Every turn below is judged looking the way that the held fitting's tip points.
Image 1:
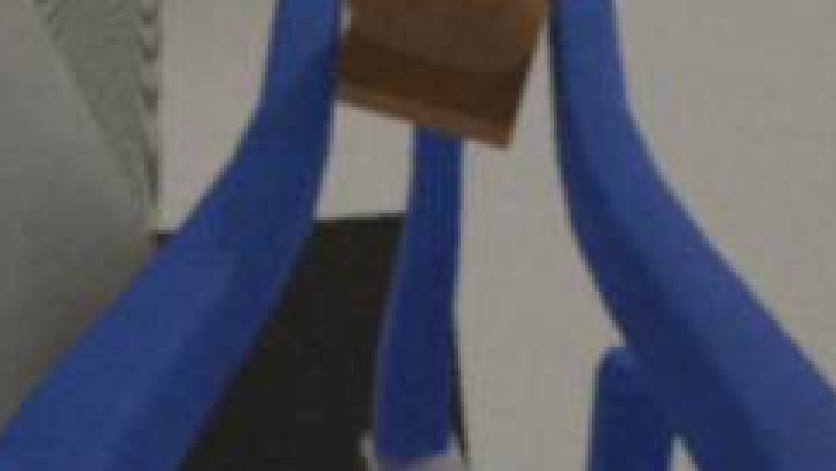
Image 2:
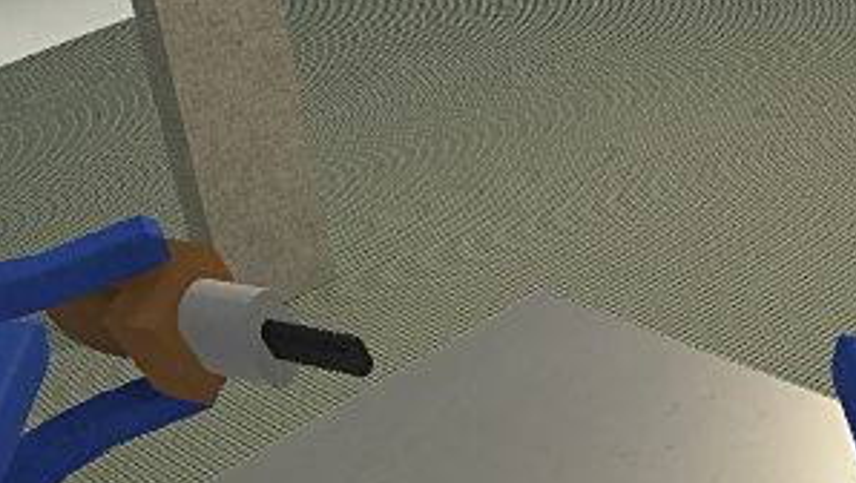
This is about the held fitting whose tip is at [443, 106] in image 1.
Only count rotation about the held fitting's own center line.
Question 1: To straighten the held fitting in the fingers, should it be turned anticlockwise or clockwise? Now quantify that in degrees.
15° anticlockwise
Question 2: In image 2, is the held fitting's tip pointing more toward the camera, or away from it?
toward
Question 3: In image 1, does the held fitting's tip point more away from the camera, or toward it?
away
